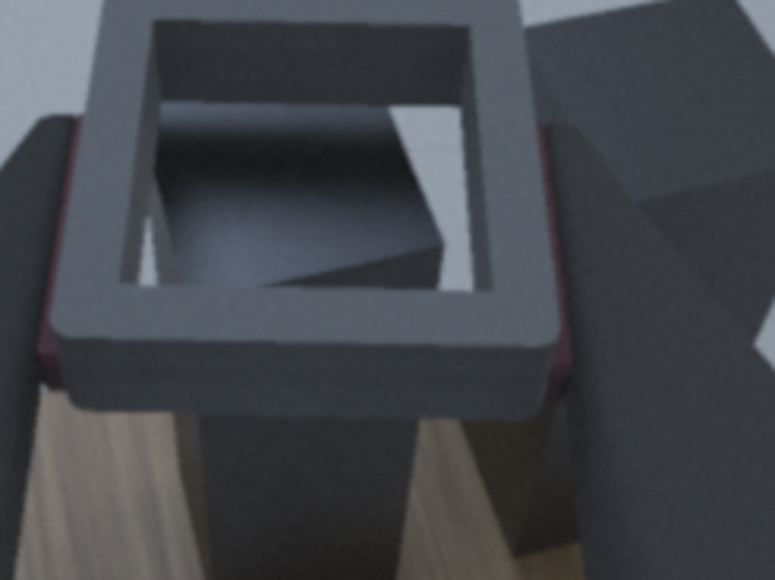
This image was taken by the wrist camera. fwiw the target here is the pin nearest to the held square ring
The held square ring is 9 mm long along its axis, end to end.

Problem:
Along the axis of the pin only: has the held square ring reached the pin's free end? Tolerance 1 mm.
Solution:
no
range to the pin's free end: 10.6 cm

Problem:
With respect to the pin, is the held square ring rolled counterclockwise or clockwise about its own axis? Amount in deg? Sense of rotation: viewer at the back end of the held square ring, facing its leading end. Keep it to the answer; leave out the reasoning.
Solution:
clockwise, 16°

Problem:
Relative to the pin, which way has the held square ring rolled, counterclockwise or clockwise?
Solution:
clockwise
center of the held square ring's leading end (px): [307, 225]
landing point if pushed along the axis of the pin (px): [306, 254]
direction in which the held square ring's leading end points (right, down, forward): [-0.01, 0.68, 0.73]
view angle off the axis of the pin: 38°

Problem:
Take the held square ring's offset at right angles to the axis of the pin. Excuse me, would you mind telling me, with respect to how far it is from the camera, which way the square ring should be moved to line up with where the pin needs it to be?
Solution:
Farther from the camera

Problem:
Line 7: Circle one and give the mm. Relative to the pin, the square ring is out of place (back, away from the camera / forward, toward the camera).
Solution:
Forward, toward the camera, 8 mm

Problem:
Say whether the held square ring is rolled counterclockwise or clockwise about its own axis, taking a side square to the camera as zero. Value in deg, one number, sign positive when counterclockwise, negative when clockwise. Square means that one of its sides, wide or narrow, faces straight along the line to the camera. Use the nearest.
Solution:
0
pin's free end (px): [284, 170]

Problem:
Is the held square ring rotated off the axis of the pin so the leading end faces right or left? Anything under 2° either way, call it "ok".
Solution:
ok

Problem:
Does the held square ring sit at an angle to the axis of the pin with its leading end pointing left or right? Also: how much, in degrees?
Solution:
0°

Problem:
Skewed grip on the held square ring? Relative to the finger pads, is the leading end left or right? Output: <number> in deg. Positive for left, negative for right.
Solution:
0
